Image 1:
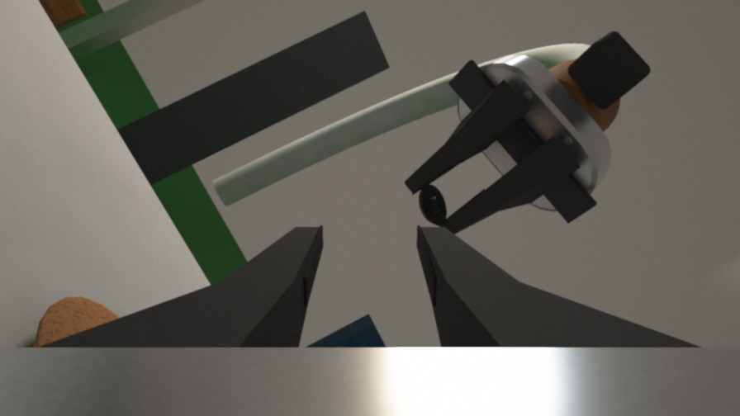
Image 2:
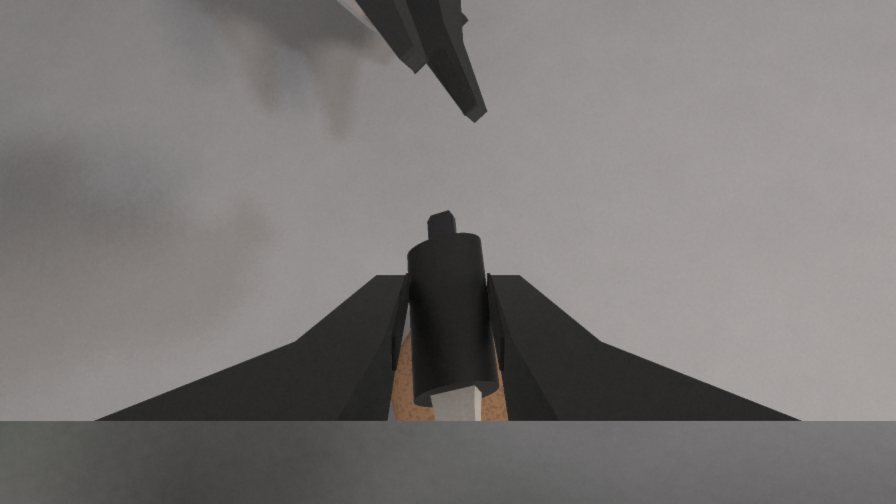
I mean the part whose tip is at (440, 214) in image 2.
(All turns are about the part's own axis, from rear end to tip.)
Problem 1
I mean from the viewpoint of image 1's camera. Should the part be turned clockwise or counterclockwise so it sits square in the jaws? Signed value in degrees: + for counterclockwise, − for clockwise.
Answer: 21
